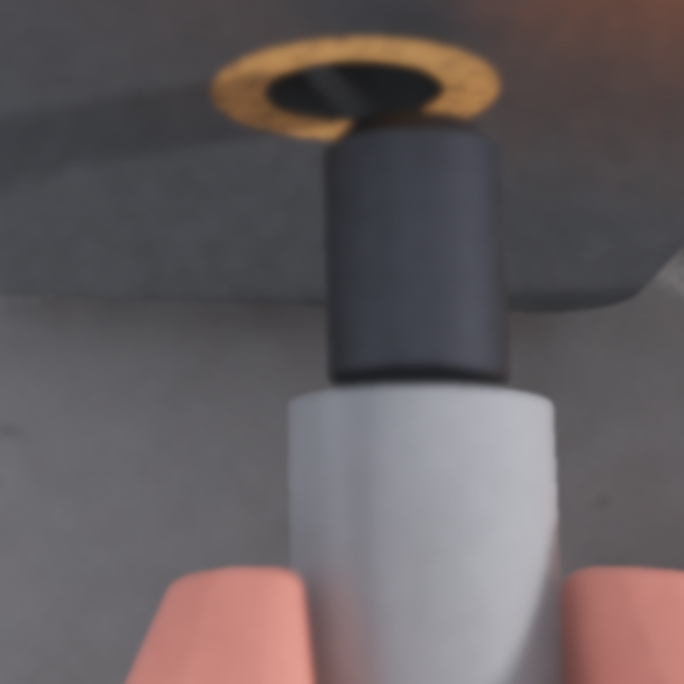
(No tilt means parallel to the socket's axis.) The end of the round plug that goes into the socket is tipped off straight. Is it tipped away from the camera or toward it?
toward

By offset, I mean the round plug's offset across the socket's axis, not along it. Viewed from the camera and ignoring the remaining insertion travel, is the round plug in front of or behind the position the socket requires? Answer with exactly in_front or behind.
in_front

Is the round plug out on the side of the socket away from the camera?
No

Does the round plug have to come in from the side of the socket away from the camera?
No

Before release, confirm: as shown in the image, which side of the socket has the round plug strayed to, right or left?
Right
